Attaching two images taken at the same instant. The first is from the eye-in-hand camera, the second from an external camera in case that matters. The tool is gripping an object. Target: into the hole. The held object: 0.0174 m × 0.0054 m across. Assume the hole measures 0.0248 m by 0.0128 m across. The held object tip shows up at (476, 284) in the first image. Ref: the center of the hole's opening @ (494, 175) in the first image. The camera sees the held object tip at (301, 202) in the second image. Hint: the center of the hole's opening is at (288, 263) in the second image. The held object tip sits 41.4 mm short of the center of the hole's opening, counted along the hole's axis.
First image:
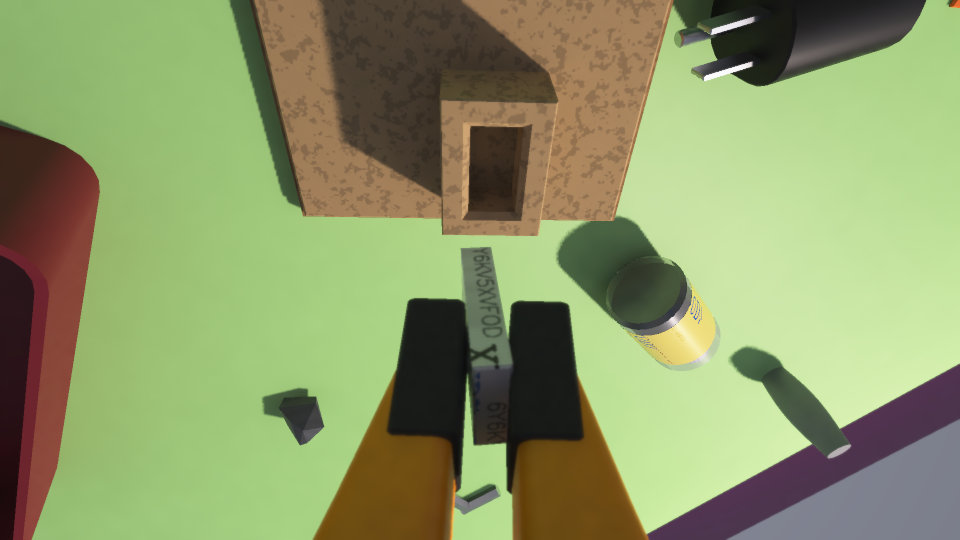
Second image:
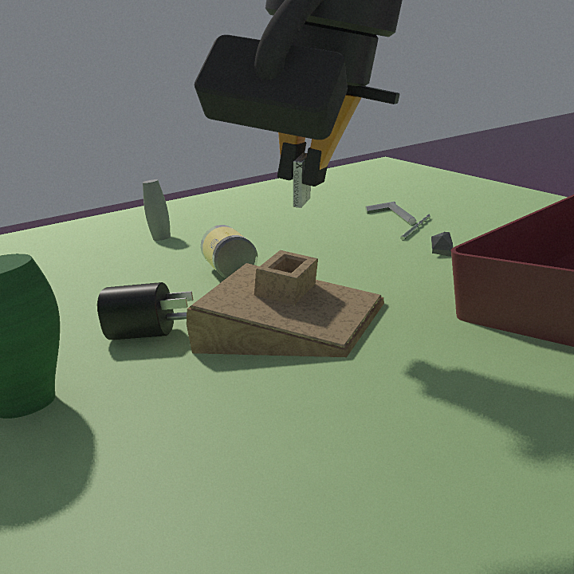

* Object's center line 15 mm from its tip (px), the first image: (483, 340)
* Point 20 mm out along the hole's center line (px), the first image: (498, 222)
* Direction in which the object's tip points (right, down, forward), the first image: [-0.08, -0.59, 0.80]
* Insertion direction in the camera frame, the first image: [-0.03, -0.67, 0.74]
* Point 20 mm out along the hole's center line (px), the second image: (290, 233)
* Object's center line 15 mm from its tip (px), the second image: (302, 179)
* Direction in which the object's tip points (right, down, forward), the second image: [0.00, 0.89, 0.46]
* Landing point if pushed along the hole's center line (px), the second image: (295, 265)
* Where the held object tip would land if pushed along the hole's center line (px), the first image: (472, 170)
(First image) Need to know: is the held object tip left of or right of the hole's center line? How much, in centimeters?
Left, 0.54 cm
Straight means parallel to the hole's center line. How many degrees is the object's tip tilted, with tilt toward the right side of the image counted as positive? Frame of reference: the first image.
-4°
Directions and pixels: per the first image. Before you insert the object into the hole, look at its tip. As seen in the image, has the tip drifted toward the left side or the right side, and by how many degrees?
The left side, 4 degrees
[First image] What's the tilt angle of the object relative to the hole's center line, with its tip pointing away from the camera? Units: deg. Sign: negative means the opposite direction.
+5
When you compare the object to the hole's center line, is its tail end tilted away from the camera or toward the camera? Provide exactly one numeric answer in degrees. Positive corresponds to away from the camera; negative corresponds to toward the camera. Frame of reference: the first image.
-5
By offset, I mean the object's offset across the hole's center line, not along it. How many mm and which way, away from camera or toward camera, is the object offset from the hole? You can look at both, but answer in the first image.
1.9 mm toward the camera.
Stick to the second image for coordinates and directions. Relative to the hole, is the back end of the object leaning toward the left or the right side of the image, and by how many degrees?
Toward the left side, 5 degrees
